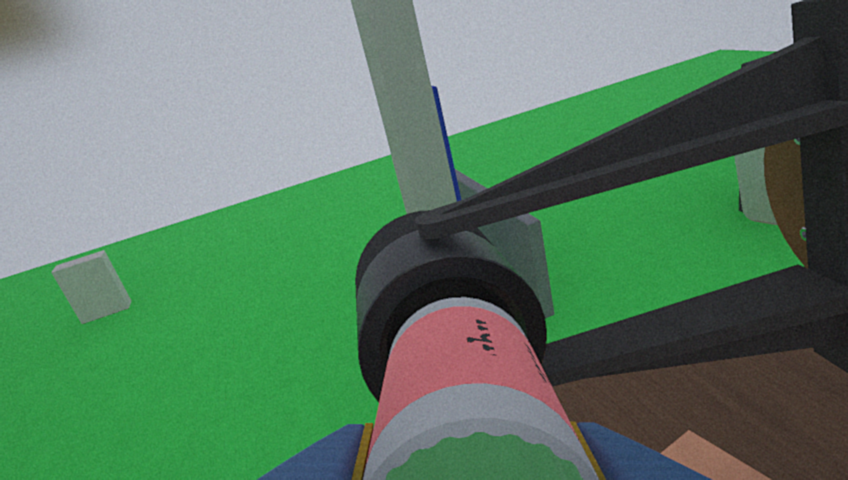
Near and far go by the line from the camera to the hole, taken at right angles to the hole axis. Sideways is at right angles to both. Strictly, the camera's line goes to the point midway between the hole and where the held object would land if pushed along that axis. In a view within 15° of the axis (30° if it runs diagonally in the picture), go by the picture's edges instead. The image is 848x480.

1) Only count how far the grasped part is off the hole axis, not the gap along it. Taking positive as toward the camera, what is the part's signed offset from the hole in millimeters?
+2.2 mm
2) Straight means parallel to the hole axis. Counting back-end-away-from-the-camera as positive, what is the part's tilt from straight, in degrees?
-9.7 degrees
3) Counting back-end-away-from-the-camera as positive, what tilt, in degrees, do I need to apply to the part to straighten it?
9.7 degrees
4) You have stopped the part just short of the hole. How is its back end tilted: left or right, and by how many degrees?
Left, 5.4°
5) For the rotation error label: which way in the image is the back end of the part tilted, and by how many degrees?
Left, 5.4°
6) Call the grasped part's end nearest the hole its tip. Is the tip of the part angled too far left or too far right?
Too far right
